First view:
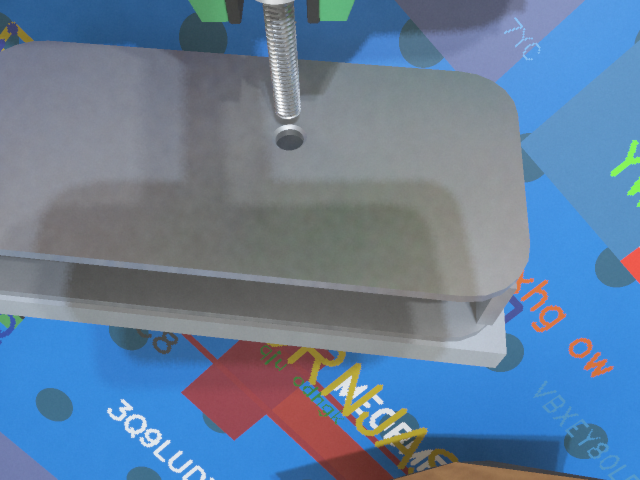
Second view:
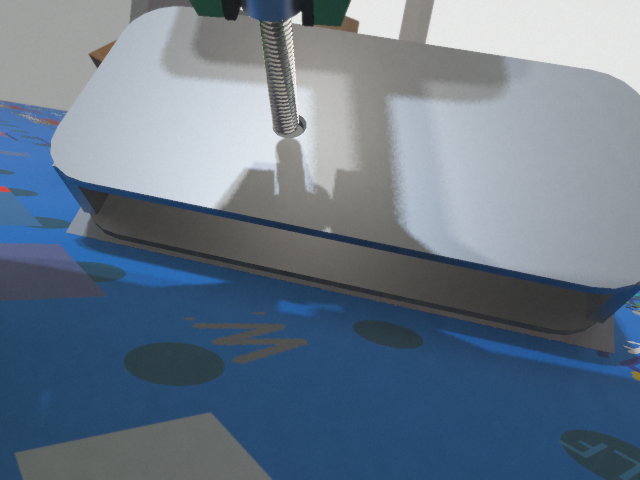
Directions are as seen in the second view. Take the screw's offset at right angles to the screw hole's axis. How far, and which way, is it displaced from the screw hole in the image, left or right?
0.7 mm left
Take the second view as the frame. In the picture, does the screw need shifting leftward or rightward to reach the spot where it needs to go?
It needs shifting rightward.
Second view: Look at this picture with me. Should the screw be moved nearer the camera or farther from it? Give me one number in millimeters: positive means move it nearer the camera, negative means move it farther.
-3.5 mm
